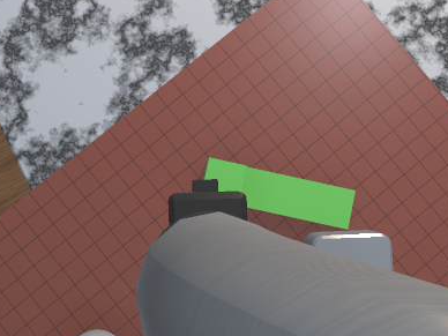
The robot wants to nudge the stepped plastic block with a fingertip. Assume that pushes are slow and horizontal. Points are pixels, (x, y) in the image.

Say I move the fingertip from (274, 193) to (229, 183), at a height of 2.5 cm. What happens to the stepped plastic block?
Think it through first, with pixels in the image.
In the image, it goes mostly left.
The center of mass is at (255, 188).
The push's line passes through the center of mass.
Pushing left, through the center of mass, slides it with almost no turn.
Answer: It slides along with almost no turn.
